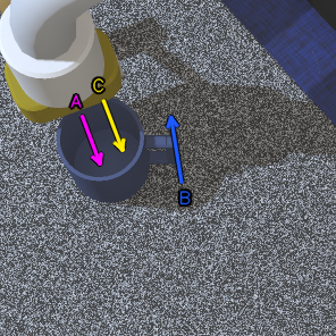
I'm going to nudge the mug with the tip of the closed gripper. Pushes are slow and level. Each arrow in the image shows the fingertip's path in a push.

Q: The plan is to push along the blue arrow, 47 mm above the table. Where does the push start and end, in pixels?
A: From (181, 182) to (171, 117)

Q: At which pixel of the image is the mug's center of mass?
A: (112, 153)

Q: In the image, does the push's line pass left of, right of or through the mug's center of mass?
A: Right of it

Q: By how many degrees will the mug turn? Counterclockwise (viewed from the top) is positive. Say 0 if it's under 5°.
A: 37
